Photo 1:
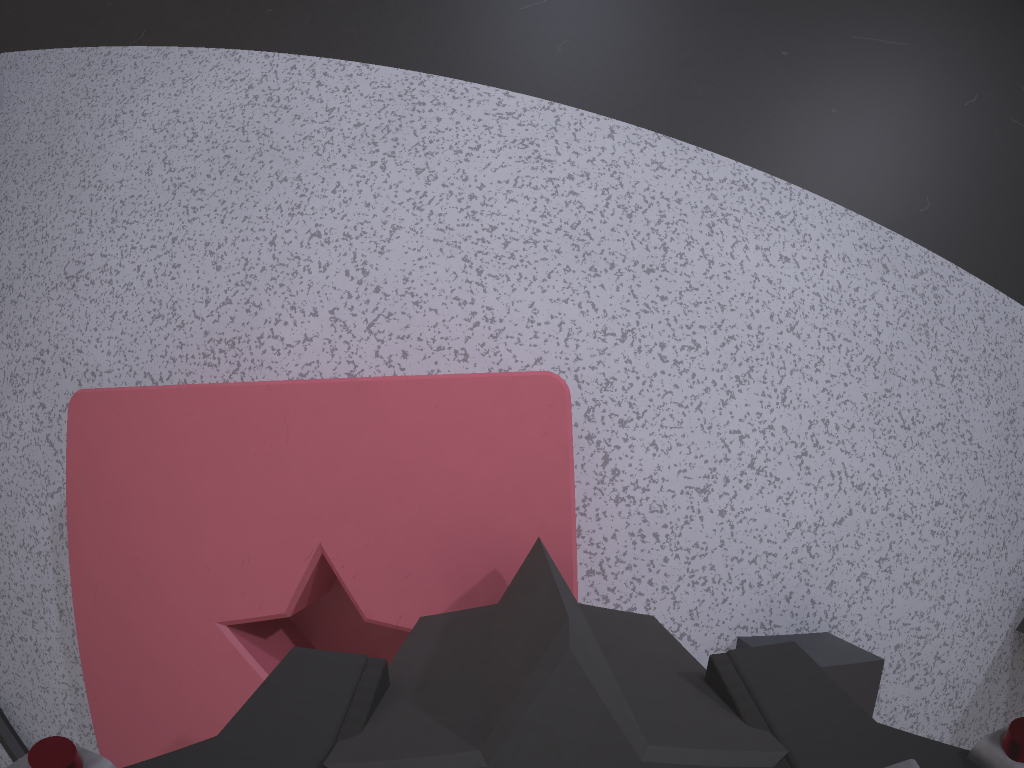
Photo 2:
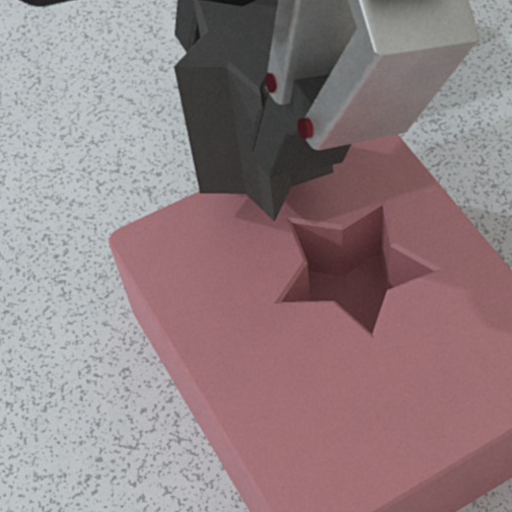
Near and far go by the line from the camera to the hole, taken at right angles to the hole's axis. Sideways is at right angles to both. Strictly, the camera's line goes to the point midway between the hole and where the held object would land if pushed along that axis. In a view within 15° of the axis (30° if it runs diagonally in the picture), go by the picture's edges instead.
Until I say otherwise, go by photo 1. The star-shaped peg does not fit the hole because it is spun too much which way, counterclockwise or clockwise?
clockwise
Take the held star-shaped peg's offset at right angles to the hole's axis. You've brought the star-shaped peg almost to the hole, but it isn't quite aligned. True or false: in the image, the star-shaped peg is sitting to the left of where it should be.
False
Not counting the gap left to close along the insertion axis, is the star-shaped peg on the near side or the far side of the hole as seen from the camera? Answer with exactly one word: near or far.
near
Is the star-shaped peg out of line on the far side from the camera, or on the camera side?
On the camera side, 21.1 mm.
